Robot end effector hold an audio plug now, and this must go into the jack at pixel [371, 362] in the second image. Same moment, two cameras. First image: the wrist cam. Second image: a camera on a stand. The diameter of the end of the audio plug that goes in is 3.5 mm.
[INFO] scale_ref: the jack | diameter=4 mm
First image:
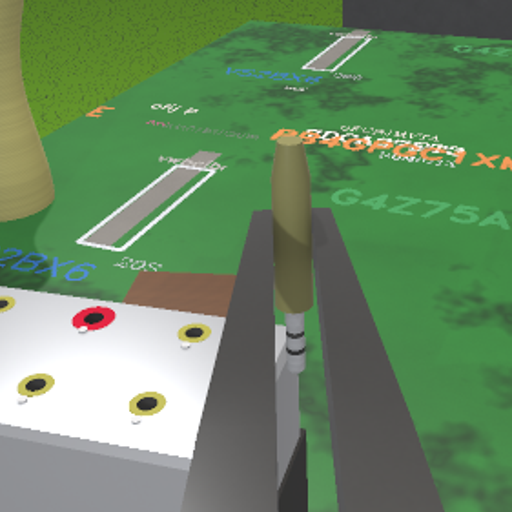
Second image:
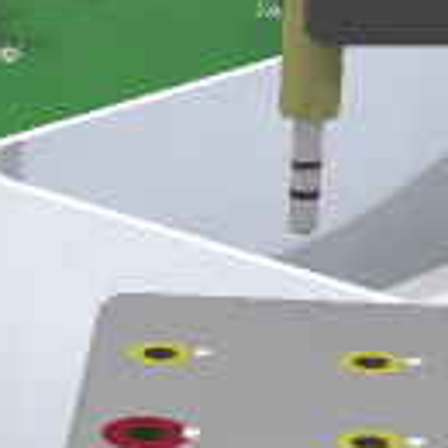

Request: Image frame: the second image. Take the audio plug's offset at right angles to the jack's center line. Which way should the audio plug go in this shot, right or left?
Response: It should go right.
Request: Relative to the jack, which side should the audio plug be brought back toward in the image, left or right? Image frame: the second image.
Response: Right
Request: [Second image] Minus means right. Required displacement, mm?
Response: -9 mm
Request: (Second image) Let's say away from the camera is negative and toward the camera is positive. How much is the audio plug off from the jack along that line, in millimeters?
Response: -27 mm
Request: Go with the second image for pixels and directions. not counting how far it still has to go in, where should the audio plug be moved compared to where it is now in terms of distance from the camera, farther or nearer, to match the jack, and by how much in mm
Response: nearer, 27 mm
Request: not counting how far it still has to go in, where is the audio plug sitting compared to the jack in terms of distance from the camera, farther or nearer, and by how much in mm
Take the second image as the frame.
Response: farther, 27 mm
